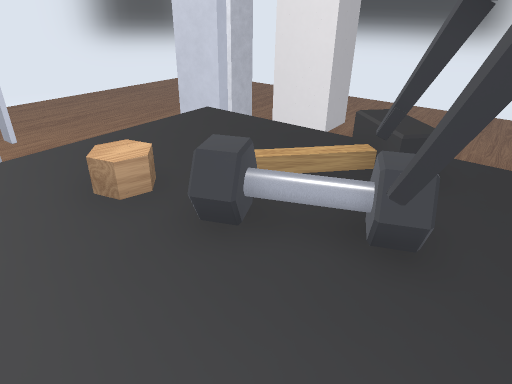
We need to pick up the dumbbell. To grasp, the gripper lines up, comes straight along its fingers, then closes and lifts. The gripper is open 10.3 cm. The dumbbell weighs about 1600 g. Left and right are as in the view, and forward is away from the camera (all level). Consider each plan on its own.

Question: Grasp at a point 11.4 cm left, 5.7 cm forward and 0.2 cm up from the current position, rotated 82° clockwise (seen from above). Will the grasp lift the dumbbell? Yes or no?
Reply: No

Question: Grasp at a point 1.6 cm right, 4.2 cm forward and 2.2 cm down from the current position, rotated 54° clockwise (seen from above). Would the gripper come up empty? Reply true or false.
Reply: true

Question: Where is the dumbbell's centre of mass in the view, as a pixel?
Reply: (307, 189)

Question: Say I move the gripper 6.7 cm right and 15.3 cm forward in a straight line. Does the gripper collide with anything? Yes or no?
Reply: No

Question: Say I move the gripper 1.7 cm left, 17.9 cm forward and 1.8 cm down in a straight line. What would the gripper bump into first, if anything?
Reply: Nothing
